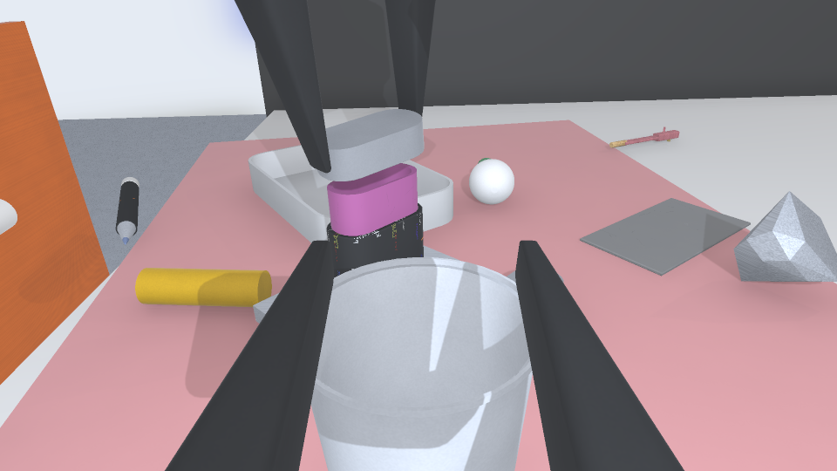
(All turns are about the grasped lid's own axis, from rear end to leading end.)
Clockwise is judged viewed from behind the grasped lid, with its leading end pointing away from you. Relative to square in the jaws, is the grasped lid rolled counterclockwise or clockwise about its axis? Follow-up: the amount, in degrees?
10° clockwise
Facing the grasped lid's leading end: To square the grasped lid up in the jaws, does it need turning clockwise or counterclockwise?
Clockwise
